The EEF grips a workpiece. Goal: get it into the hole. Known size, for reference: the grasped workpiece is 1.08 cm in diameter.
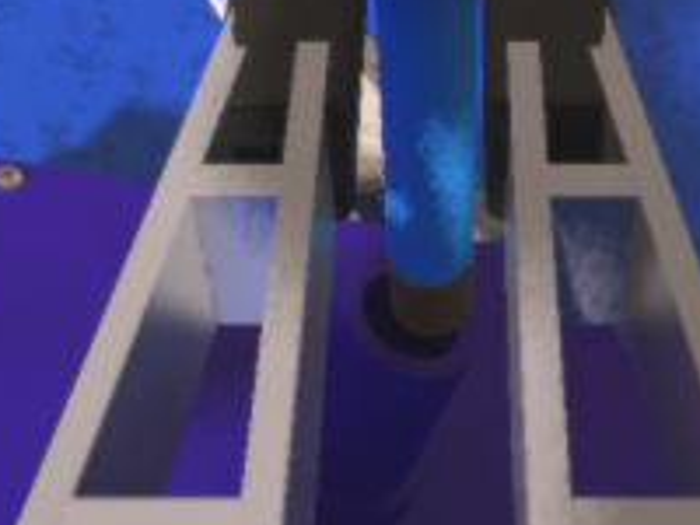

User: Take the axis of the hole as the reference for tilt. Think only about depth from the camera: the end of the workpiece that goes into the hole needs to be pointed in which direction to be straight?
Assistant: Toward the camera
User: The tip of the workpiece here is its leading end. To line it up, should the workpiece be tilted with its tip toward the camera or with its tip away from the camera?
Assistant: Tilt it 25.0° with its tip toward the camera.
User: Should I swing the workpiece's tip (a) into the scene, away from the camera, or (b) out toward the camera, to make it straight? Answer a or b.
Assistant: b
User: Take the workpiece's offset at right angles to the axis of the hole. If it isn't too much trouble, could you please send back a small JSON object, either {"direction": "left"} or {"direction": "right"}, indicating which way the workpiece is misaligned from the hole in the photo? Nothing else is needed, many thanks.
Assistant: {"direction": "right"}
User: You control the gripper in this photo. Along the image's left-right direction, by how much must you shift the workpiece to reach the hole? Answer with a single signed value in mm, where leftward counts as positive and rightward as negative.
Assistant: +1.5 mm
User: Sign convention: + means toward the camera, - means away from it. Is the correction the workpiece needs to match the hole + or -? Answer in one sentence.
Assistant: The correction is -.
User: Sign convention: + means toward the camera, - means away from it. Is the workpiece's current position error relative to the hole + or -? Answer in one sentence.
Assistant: The error is +.
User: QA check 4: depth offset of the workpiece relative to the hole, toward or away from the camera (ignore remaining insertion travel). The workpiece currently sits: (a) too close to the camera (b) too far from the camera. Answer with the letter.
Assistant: a
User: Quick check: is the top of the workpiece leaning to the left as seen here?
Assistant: Yes.
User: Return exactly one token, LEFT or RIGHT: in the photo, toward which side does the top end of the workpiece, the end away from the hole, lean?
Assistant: LEFT
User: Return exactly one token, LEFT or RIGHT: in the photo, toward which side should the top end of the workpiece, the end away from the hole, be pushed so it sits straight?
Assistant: RIGHT
